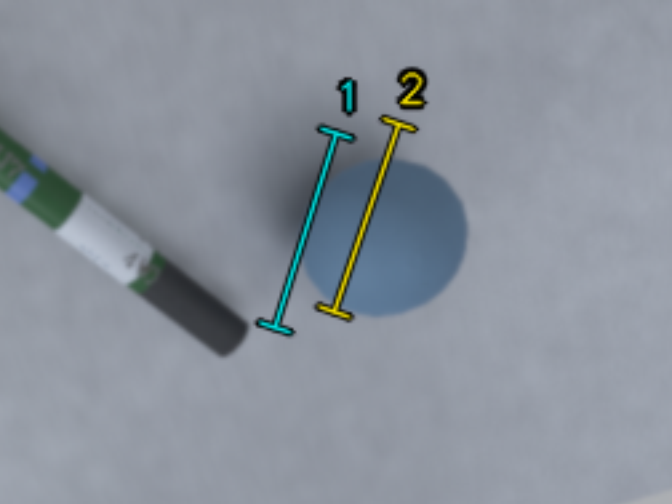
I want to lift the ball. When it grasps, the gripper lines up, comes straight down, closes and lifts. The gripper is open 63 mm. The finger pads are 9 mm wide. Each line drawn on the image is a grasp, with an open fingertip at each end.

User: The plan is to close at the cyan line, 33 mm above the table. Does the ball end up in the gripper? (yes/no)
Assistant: no
